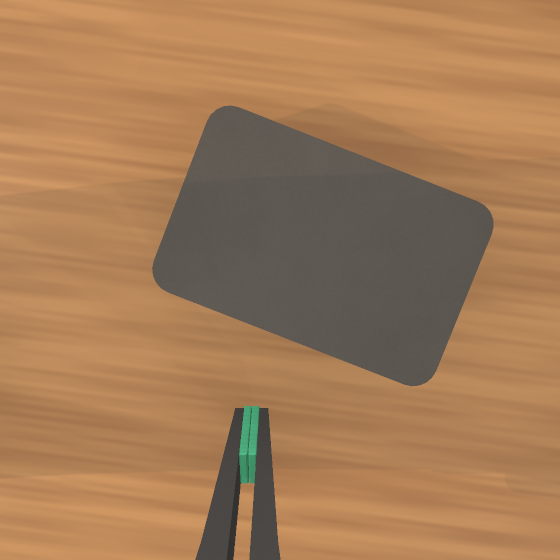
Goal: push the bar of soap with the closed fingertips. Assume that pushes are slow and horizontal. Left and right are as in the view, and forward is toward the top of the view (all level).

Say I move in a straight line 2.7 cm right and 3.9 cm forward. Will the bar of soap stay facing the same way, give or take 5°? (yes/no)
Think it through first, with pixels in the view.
The push goes from (252, 419) to (332, 305).
In the view, it goes mostly up.
The center of mass is at (318, 248).
The push's line passes right of the center of mass.
Pushing up, right of the center of mass, turns it counterclockwise.
Answer: no

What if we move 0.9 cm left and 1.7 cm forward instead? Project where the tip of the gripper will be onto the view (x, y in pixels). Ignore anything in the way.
(226, 370)

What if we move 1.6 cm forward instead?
(252, 373)
